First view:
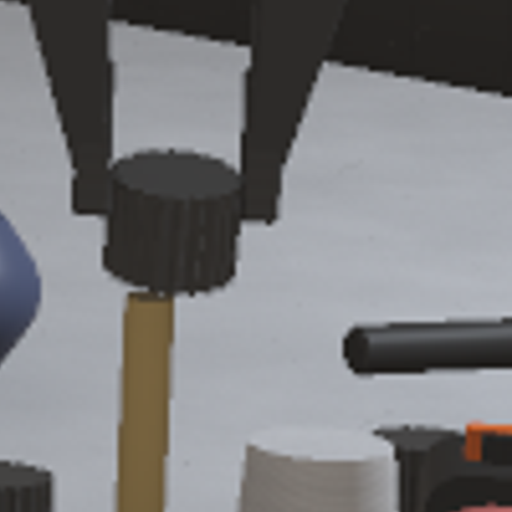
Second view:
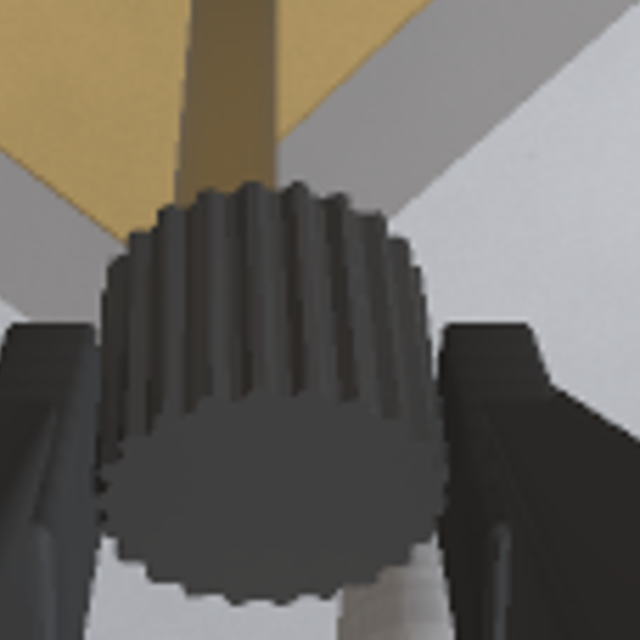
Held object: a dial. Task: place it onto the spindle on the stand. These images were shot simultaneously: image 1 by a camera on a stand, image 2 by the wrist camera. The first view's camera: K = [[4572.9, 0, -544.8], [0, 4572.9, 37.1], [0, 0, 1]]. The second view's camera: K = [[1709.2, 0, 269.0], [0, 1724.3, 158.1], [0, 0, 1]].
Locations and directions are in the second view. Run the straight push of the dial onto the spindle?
Not yet. Tilt the dial's rear end 2° to the left and 12° toward the viewer, pivoting on its leading end. Move the dial 2.6 mm to the left and 2.3 mm away from the viewer. Then guide it straight on.
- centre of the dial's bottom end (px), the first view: [168, 269]
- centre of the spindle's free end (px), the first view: [149, 296]
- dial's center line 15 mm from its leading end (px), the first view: [177, 177]
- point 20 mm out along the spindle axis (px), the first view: [155, 165]
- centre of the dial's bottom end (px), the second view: [263, 297]
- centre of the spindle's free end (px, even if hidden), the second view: [222, 291]
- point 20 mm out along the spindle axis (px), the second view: [213, 502]
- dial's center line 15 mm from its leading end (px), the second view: [271, 498]
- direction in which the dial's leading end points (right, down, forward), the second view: [-0.03, -0.67, 0.74]
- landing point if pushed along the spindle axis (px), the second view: [263, 262]
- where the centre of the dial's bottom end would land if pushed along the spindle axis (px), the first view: [167, 294]
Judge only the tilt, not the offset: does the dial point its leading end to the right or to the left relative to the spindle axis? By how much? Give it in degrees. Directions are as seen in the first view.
left, 2°
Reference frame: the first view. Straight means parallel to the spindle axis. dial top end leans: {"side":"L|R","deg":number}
{"side":"R","deg":2}
